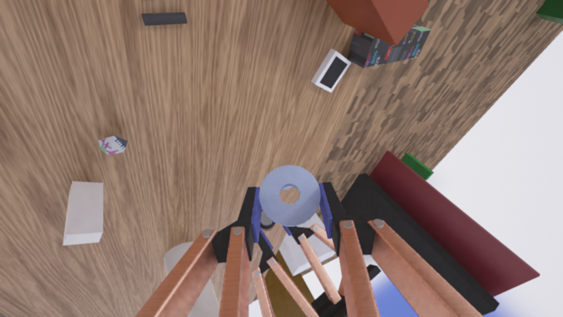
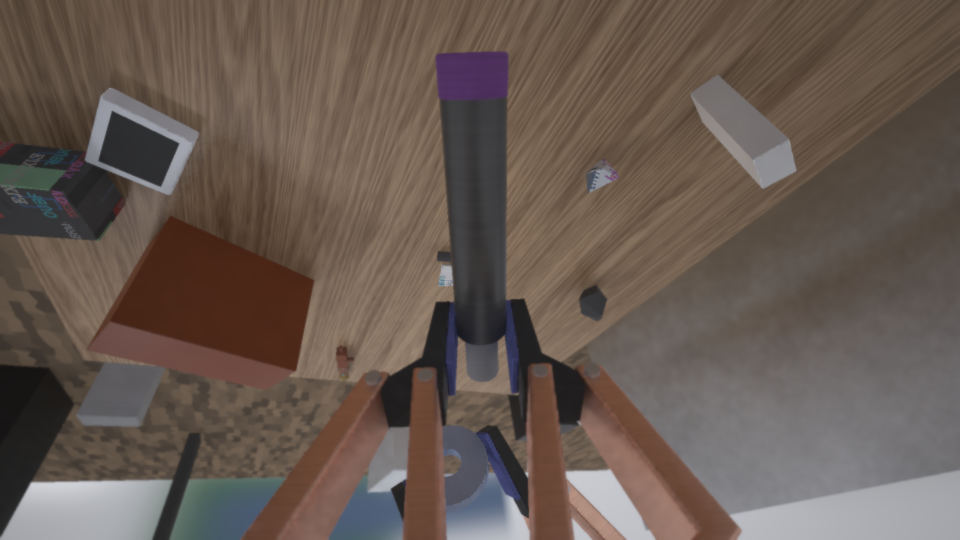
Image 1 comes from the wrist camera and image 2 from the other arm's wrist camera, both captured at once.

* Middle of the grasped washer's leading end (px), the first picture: (289, 195)
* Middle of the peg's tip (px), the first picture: (266, 217)
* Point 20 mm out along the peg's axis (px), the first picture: (266, 215)
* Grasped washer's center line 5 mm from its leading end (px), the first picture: (289, 194)
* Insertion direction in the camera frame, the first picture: [-0.06, 0.33, 0.94]
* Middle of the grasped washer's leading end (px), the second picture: (447, 462)
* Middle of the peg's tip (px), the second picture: (482, 370)
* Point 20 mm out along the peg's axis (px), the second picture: (483, 405)
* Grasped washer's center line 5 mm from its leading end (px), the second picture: (448, 467)
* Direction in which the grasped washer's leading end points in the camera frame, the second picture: [-0.08, -0.81, -0.58]
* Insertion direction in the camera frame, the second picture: [-0.03, -0.87, -0.48]
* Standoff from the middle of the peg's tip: 56.4 mm
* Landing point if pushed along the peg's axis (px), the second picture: (437, 374)
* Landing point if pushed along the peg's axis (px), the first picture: (284, 206)
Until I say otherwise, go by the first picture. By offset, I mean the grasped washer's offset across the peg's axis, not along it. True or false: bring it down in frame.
True
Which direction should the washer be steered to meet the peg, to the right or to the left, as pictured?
It should be steered to the left.
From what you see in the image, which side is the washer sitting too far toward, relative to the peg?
The right
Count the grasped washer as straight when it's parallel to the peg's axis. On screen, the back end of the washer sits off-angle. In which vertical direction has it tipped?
Up
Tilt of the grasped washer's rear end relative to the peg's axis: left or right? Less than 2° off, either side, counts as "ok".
Left
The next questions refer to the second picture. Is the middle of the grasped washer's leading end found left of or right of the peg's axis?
Left
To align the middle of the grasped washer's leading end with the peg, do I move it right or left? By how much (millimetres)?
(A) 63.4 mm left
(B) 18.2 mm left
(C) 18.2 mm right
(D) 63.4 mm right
C
